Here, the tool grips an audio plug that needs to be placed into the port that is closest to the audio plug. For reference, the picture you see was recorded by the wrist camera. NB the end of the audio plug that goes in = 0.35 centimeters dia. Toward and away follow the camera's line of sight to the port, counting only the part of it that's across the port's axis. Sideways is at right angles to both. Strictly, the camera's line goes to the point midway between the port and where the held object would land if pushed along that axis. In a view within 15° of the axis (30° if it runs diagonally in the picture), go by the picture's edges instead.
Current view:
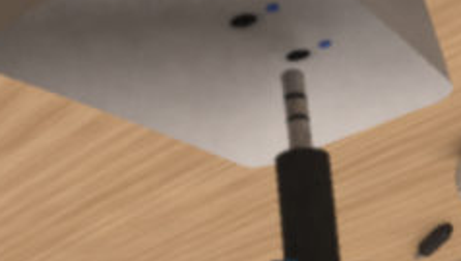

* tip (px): [291, 72]
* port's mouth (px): [297, 55]
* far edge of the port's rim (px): [299, 60]
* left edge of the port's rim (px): [285, 58]
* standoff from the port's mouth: 4.2 mm
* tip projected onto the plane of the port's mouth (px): [285, 48]
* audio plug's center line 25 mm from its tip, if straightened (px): [329, 229]
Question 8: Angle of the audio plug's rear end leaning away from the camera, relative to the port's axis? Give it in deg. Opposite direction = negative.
-2.9
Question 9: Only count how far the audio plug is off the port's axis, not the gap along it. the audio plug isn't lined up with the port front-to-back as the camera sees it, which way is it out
forward, toward the camera
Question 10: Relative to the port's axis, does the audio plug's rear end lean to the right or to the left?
left
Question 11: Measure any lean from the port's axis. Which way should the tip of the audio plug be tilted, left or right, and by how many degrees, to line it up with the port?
Left, 6.5 degrees
